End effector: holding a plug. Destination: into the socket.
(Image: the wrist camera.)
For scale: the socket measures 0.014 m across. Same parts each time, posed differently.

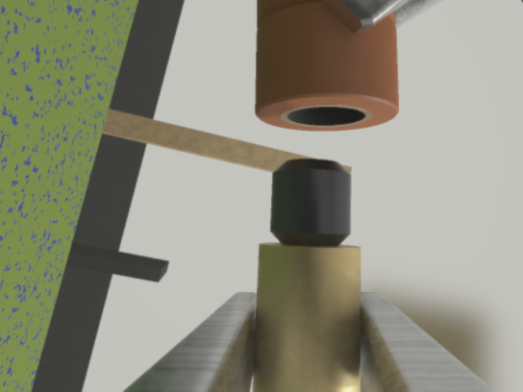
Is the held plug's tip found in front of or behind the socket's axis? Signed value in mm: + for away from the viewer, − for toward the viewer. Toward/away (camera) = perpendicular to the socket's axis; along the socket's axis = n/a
-1.2
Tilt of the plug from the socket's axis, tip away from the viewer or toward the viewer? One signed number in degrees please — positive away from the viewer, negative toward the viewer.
1
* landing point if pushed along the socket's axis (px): [311, 115]
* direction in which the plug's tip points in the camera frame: [0.03, -0.99, 0.16]
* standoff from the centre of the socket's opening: 8.5 mm

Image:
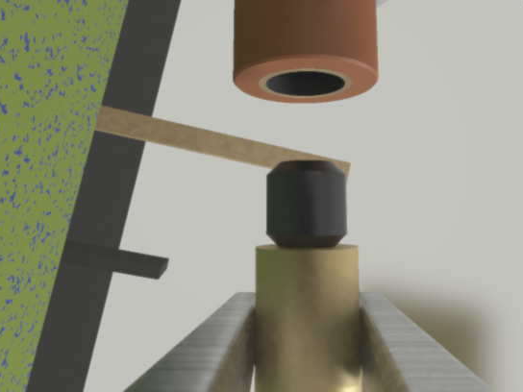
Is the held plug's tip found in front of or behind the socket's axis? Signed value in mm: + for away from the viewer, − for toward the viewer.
0.0
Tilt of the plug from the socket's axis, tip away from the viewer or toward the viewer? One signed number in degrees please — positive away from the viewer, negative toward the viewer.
0
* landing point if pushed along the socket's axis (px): [305, 84]
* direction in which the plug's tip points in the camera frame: [-0.01, -0.99, 0.13]
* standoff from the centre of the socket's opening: 14.1 mm

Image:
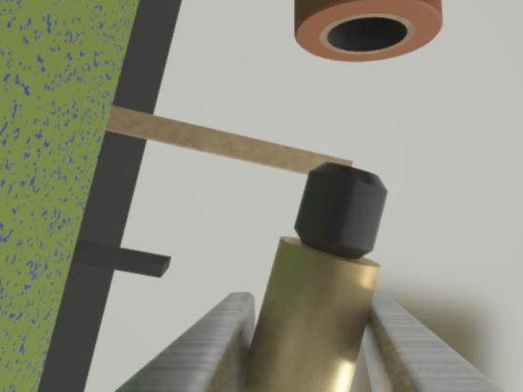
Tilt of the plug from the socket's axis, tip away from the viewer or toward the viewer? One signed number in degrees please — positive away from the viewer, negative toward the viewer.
0
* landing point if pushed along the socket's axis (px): [348, 36]
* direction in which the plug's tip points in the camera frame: [0.26, -0.96, 0.08]
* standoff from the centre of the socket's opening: 23.6 mm

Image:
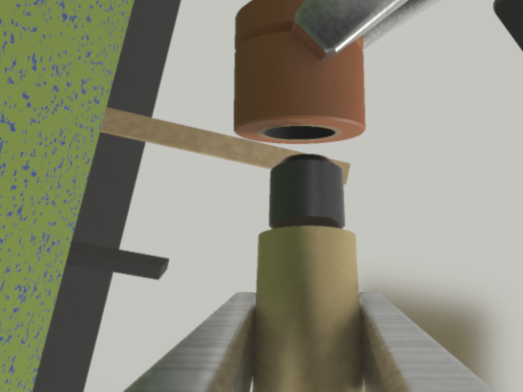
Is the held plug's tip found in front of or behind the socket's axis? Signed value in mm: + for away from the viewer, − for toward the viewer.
-1.3
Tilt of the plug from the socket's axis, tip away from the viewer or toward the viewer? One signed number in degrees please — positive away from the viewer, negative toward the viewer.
15
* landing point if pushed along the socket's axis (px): [306, 131]
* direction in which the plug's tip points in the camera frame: [0.00, -0.93, 0.38]
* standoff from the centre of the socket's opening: 6.1 mm
